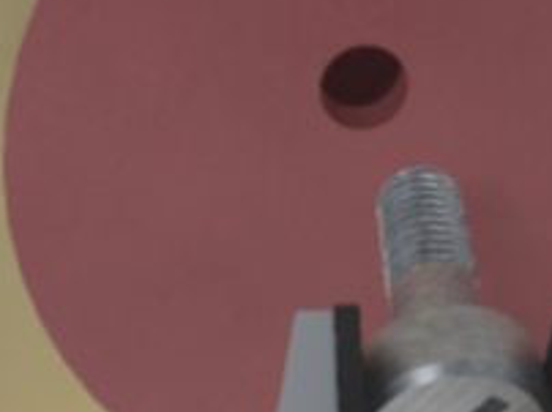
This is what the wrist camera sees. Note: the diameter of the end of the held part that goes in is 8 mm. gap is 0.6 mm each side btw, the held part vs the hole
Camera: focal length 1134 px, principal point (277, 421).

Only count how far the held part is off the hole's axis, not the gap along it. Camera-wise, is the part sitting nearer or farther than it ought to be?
farther

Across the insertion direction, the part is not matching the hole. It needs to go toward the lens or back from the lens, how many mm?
Toward the lens, 5.0 mm.

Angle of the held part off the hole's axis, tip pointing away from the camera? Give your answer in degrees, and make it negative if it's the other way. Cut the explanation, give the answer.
-6

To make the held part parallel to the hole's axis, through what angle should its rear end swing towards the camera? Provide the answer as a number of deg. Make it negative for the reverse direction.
6

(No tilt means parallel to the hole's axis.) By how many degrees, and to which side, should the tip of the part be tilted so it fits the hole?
4° to the left

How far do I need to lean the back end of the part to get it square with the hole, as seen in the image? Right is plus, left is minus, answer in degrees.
4°

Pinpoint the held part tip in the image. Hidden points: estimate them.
(418, 199)

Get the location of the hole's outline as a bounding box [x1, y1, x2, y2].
[319, 45, 408, 130]

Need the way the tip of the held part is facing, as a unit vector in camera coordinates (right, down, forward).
[-0.01, -0.73, 0.68]

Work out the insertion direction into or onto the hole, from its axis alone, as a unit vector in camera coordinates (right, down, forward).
[-0.04, -0.64, 0.77]

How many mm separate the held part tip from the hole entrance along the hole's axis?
16.1 mm

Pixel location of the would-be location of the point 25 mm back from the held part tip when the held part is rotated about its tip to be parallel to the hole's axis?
(460, 357)

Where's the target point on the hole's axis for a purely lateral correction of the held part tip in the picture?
(380, 161)

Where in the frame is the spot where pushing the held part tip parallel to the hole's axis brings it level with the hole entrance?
(397, 124)
